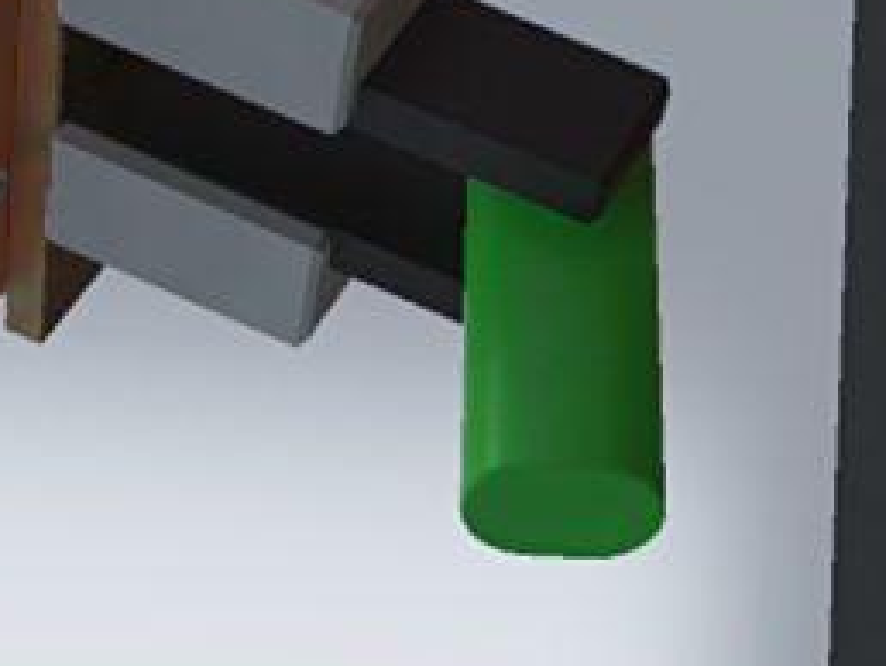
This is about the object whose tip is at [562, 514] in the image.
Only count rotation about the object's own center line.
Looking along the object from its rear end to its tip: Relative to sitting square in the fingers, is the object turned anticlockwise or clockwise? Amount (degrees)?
5.6 degrees clockwise
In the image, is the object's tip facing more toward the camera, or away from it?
toward
